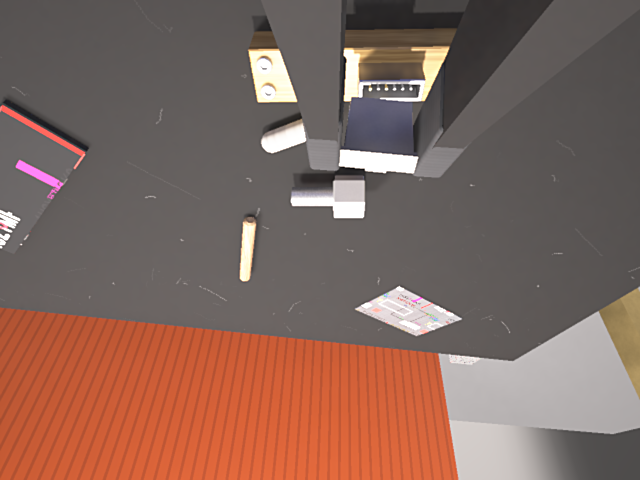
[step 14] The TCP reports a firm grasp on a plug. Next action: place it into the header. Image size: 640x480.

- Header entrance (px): [390, 91]
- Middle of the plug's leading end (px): [380, 105]
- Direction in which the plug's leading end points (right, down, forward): [0.13, -0.78, 0.61]

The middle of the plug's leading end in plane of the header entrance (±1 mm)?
No
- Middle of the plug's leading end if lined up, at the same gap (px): [393, 109]
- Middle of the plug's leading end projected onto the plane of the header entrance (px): [378, 87]
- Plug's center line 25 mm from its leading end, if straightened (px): [385, 151]

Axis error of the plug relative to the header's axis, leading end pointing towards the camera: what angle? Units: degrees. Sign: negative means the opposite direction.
-2

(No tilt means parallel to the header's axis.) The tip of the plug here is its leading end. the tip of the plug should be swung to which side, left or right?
left

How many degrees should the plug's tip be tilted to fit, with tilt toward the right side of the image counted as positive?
-5°

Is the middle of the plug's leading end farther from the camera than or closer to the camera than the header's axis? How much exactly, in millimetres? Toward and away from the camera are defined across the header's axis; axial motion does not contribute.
Closer, 2.4 mm

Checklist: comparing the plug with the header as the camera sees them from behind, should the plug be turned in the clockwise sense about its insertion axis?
No

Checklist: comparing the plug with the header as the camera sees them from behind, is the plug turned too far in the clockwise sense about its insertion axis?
Yes
